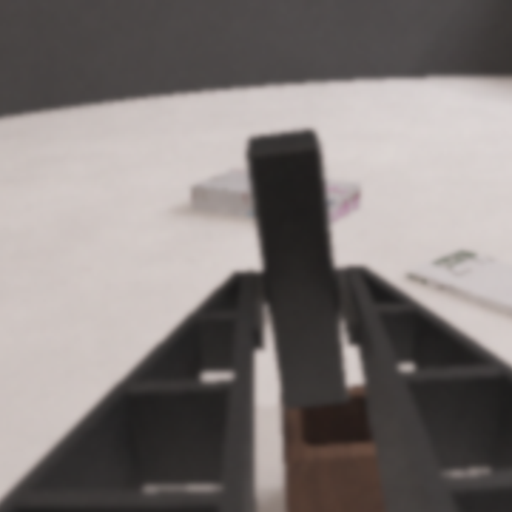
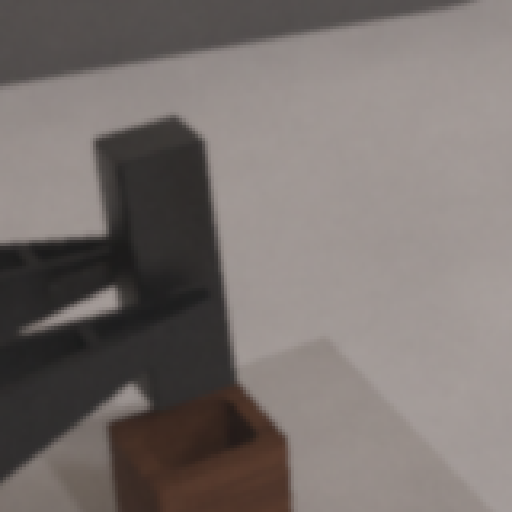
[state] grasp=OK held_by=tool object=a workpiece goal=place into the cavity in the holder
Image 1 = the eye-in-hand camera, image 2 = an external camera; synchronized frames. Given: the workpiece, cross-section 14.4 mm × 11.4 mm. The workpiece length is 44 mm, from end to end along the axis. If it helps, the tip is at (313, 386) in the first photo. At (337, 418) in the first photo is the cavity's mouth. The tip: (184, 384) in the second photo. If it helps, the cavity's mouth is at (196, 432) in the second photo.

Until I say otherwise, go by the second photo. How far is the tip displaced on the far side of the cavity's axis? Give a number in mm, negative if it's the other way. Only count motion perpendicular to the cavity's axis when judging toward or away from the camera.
4
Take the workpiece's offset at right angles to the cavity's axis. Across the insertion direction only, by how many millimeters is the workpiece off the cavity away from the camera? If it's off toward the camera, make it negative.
+4 mm
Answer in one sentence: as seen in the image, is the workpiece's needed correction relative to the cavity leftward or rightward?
Its needed correction is rightward.
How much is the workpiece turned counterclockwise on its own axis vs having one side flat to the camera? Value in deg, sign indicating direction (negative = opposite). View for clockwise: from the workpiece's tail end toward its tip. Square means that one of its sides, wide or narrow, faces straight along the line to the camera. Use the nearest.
19
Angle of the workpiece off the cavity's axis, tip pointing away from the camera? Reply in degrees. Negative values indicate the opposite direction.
-5
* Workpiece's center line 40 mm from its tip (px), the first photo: (285, 163)
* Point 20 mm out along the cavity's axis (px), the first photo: (337, 318)
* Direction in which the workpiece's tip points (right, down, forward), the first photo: [0.12, 0.89, 0.44]
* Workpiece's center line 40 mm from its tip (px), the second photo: (151, 161)
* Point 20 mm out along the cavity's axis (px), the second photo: (186, 331)
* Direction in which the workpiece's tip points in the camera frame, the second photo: [0.04, 0.87, 0.49]
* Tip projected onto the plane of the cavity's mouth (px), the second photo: (188, 418)
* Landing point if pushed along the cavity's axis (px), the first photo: (314, 418)
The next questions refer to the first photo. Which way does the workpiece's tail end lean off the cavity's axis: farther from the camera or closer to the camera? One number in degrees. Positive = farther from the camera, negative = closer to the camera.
-1
